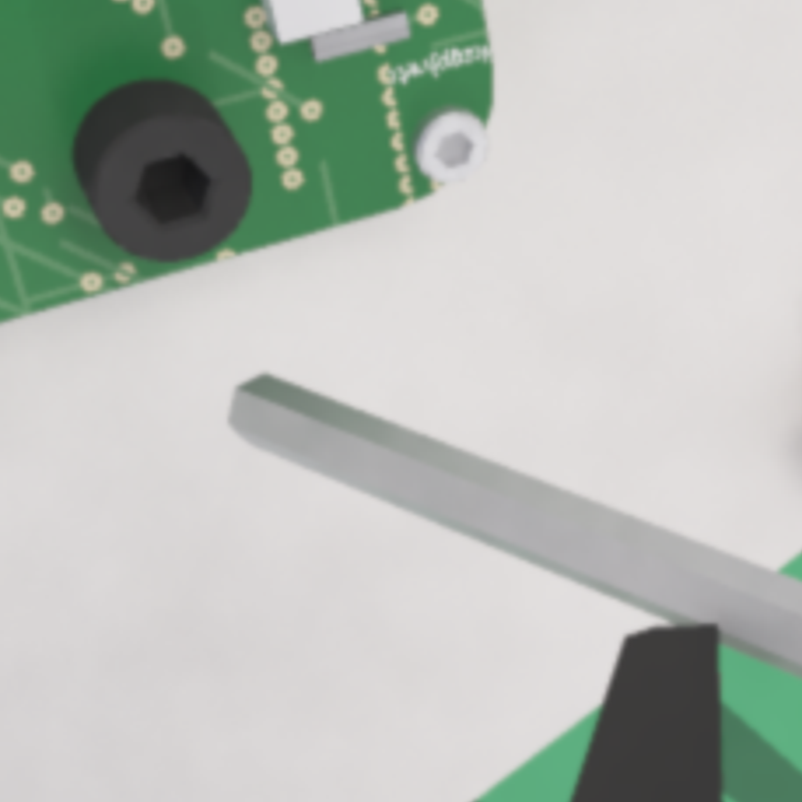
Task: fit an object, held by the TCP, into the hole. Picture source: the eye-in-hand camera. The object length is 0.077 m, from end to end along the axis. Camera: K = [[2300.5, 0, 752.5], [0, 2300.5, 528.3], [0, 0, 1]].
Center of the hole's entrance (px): (174, 191)
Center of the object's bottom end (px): (253, 407)
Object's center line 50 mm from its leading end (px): (703, 590)
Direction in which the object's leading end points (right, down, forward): [-0.75, -0.28, 0.60]
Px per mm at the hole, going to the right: 12.1
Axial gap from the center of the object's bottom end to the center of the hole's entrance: 16.6 mm
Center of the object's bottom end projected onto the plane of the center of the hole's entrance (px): (204, 314)
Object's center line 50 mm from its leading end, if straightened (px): (453, 777)

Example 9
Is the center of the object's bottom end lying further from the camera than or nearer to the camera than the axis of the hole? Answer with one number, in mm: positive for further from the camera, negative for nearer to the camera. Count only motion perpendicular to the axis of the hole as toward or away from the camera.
11.7

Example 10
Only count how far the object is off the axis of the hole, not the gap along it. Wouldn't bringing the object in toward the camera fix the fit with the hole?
Yes

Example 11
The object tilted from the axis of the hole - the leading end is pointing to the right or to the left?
Left

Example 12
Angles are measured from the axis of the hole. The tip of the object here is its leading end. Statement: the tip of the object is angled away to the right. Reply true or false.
false
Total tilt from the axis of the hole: 25°
